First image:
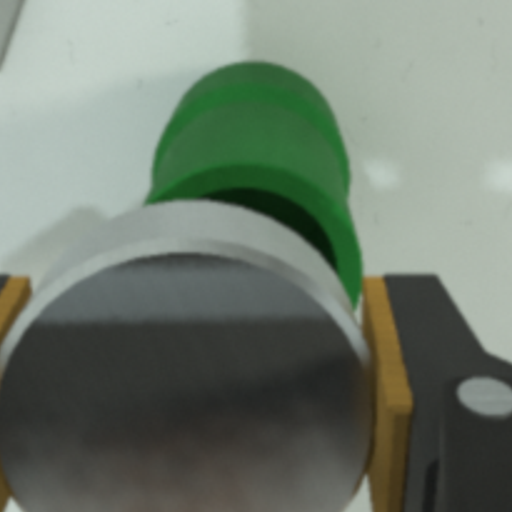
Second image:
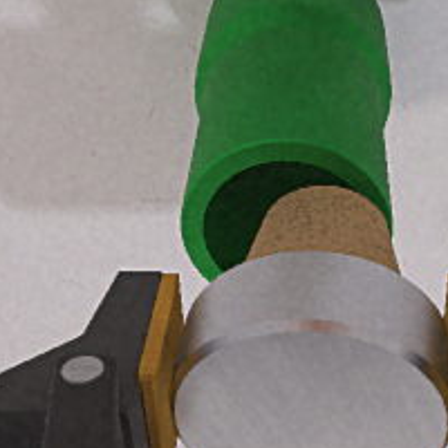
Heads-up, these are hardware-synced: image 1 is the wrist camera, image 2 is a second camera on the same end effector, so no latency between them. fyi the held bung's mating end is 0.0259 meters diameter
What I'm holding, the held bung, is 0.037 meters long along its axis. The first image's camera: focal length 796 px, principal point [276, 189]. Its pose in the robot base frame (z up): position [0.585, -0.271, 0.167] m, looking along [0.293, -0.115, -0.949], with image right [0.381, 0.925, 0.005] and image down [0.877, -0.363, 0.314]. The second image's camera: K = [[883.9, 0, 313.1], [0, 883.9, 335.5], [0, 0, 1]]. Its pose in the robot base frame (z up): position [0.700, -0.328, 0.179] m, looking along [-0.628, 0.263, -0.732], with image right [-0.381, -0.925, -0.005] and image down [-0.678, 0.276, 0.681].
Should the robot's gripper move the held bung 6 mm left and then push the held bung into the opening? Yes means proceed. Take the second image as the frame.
No. Swing the held bung's back end 3° right and 3° closer to the camera, pivoting on its leading end. Then make that move, and slide it straight in.
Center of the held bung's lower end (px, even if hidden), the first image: [199, 279]
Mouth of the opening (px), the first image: [243, 277]
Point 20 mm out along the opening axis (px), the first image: [237, 351]
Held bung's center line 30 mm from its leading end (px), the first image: [189, 391]
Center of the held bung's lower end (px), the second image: [325, 237]
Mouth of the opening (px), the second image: [286, 233]
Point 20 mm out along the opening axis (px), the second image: [282, 319]
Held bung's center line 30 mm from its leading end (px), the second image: [313, 384]
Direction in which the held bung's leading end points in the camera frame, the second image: [0.06, -0.72, 0.69]
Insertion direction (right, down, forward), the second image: [0.01, -0.68, 0.73]
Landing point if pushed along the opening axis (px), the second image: [325, 234]
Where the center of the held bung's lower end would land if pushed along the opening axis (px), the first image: [199, 277]
